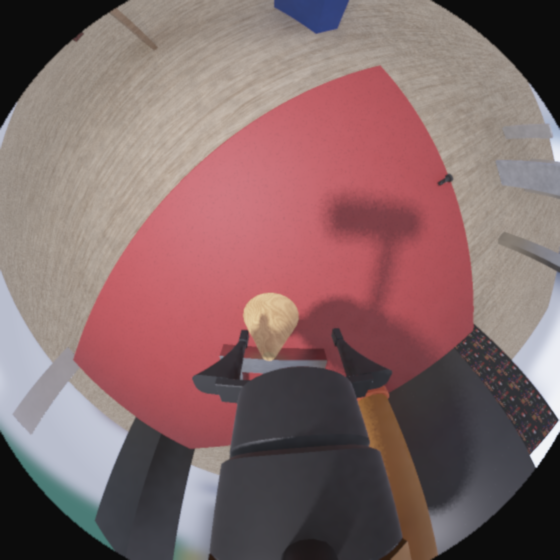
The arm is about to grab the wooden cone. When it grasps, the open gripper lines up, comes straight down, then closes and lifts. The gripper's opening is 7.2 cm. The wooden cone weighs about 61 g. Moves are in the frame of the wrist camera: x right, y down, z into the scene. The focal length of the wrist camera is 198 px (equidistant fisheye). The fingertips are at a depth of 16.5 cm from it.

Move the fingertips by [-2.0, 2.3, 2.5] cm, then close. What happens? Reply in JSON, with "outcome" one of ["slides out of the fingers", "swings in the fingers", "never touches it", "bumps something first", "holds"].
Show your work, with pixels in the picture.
Open fingertips: [234, 347] and [305, 347]
Their height above the table: 5.6 cm
Way in: clear.
The fingers overlap it by 1.2 cm from their tips.
Width at the pads: 2.1 cm
Once gripped, the pads press on it about 25° from head-on.
Weight: about 61 g
Center of mass: [270, 327], 0.0 cm horizontally from the middle of where it's gripped
The pads can hold that.
Answer: {"outcome": "holds"}

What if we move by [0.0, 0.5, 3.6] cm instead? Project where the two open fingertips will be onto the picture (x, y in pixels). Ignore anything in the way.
[254, 329] and [322, 328]

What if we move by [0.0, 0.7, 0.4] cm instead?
[250, 339] and [330, 338]

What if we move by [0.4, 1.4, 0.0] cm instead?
[254, 348] and [335, 346]

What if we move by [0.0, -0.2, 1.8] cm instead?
[251, 326] and [327, 325]

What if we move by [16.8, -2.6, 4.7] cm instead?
[395, 296] and [435, 294]

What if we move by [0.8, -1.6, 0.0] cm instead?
[257, 315] and [341, 313]

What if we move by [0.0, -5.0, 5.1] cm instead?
[255, 276] and [320, 276]

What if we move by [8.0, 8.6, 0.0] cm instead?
[333, 410] and [393, 398]
